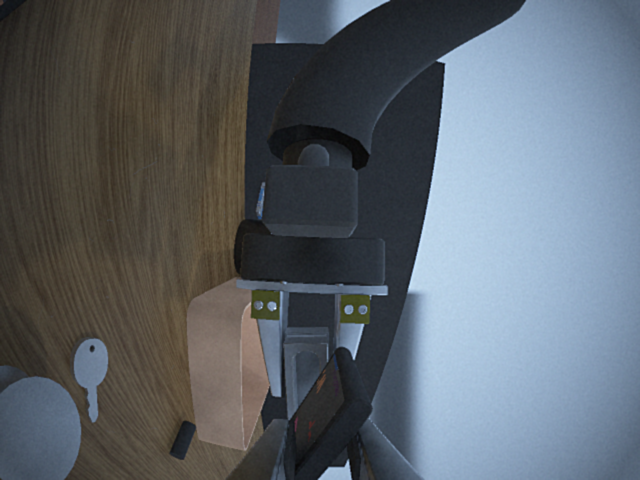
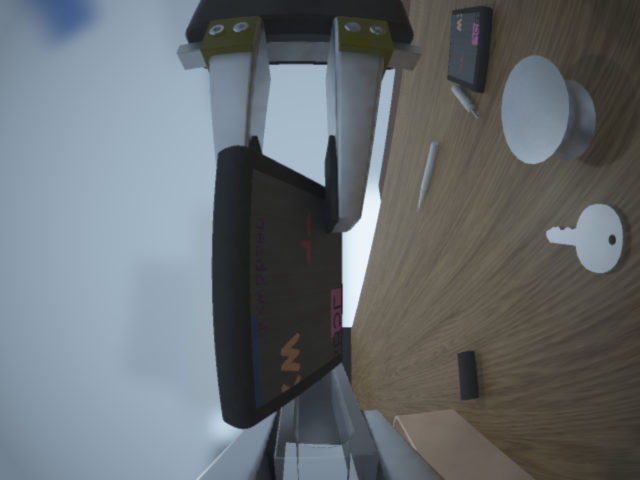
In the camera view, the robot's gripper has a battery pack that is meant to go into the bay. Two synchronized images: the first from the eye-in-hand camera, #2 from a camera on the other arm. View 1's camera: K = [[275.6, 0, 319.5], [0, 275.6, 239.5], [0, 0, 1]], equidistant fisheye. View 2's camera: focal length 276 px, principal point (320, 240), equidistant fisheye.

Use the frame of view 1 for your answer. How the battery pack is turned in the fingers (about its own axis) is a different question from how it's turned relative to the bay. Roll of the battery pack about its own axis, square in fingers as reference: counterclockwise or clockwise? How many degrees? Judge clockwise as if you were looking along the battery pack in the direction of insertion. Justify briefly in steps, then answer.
Across its leading end, its midline runs from (313, 385) to (325, 391)
Square in the fingers, that would run from (313, 388) to (326, 388)
So it's rolled about 31° clockwise
Answer: Clockwise, 31°

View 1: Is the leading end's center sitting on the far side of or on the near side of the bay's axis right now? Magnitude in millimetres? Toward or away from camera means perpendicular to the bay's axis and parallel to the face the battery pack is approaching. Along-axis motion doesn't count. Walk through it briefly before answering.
View 1: leading end at (319, 388), bay at (307, 399)
View 2: leading end at (295, 387), bay at (318, 393)
Let g be the gap along the axis, d the offset away from view 1's camera, and s the offset to the right in view 1
s ≈ 6.9 mm
In view 1 it looks -6.9 mm out along the axis: 0.46 g + 0.88 d - 0.04 s = -6.9
In view 2 it looks 1.8 mm out along the axis: 0.89 g + 0.46 d = 1.8
Solving: g = 8.1 mm, d = -11.8 mm
Answer: Near side, 11.8 mm

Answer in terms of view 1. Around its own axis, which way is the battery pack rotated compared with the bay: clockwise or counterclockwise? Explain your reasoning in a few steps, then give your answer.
Across its leading end, its midline runs from (313, 385) to (325, 391)
Matched to the bay, that would run from (313, 388) to (326, 388)
So it's rolled about 31° clockwise
Answer: Clockwise

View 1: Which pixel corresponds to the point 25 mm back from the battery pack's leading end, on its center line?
(320, 410)

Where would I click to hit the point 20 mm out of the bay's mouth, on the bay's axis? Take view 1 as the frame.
(306, 416)

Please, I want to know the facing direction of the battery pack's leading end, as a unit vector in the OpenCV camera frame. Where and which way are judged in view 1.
[-0.01, 0.10, 1.00]

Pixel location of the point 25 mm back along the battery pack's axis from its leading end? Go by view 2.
(293, 308)

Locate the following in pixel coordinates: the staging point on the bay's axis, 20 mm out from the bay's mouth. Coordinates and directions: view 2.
(318, 340)

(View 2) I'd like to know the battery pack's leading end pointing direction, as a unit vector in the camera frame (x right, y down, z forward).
[0.00, 1.00, -0.08]

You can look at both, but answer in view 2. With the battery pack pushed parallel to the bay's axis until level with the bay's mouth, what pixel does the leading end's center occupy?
(296, 409)

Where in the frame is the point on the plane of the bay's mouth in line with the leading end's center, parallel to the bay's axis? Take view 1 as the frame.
(319, 382)
